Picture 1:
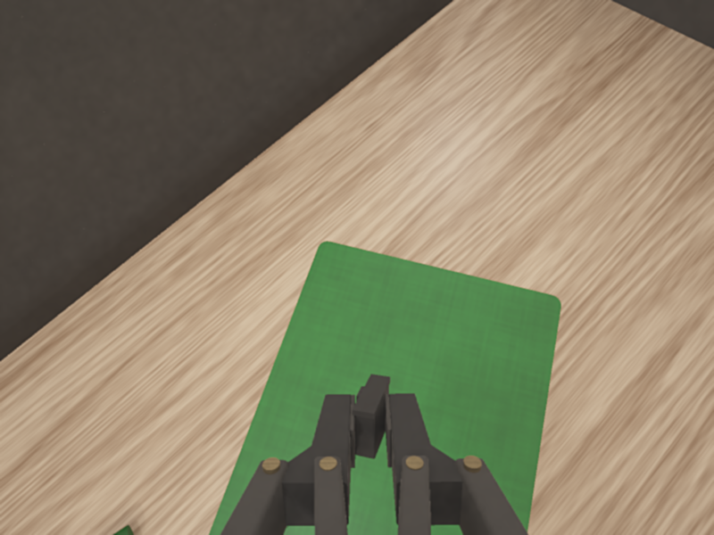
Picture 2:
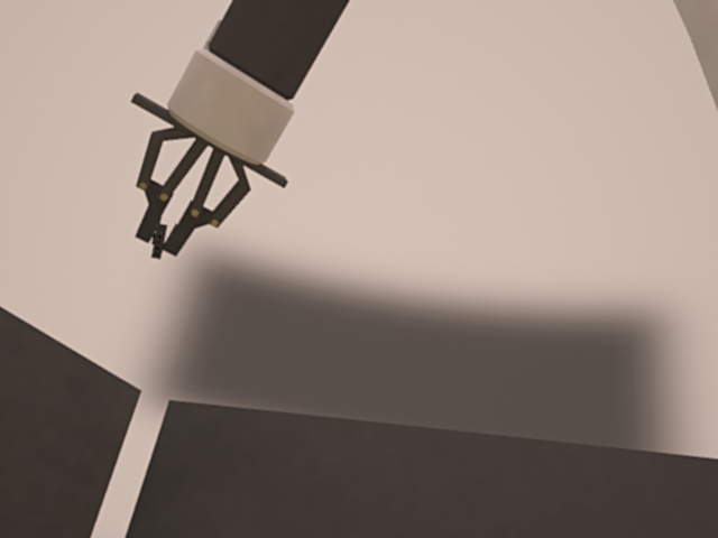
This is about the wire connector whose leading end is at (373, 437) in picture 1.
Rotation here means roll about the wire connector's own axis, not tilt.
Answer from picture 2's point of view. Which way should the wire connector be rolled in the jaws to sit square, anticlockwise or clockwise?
clockwise

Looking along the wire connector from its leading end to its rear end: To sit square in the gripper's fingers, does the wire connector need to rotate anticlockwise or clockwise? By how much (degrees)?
clockwise, 17 degrees

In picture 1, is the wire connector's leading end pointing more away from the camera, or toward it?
away
